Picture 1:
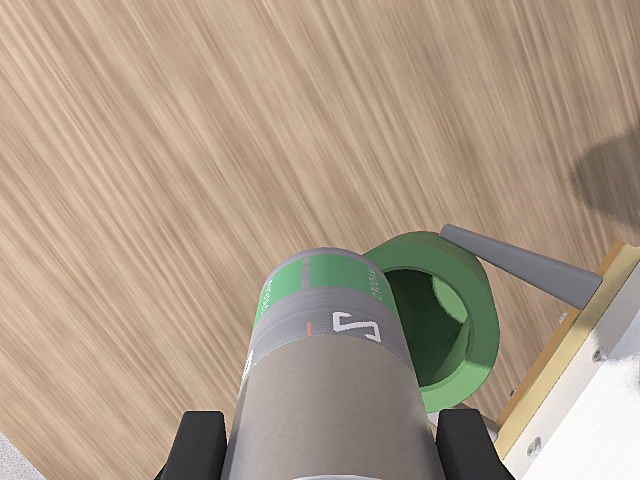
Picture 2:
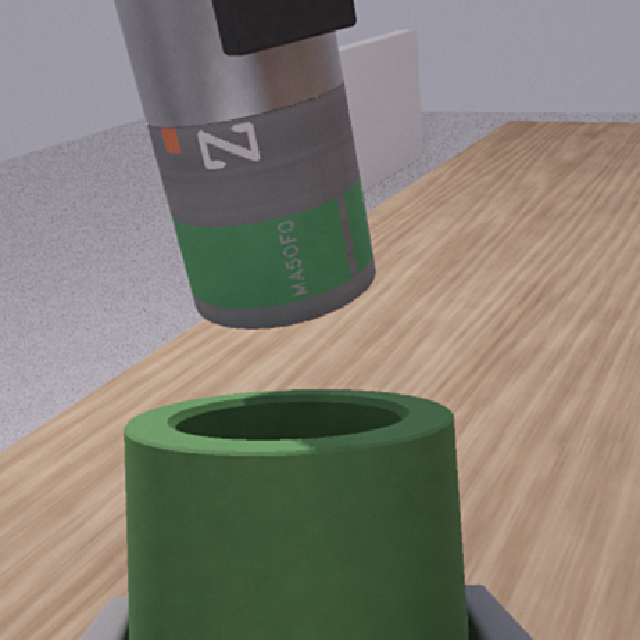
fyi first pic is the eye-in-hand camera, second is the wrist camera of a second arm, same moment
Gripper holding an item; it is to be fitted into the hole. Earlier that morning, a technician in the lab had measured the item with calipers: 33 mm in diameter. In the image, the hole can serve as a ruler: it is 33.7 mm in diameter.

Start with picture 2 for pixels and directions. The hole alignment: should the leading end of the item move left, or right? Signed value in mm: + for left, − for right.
1

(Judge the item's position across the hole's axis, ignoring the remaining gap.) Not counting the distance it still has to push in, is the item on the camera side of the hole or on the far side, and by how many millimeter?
On the far side, 20 mm.

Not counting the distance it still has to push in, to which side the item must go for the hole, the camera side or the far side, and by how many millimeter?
To the camera side, 20 mm.

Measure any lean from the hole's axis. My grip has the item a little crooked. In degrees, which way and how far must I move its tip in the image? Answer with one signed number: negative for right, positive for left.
9°

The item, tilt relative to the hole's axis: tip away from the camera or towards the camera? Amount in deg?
24° away

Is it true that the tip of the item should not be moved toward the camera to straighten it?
No
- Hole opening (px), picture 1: [406, 329]
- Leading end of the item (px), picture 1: [326, 306]
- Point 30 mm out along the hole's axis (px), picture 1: [389, 368]
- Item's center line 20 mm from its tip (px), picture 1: [328, 359]
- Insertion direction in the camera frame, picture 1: [0.31, -0.09, 0.95]
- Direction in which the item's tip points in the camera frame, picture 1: [0.00, -0.41, 0.91]
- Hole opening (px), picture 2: [287, 413]
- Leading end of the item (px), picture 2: [284, 284]
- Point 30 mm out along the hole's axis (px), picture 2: [278, 214]
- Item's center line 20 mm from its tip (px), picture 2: [262, 180]
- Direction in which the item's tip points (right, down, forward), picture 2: [0.21, 0.92, 0.33]
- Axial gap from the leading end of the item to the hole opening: 19 mm
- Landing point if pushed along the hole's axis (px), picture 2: [290, 392]
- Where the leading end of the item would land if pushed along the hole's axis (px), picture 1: [345, 291]

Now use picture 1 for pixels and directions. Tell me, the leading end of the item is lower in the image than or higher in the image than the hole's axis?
Higher
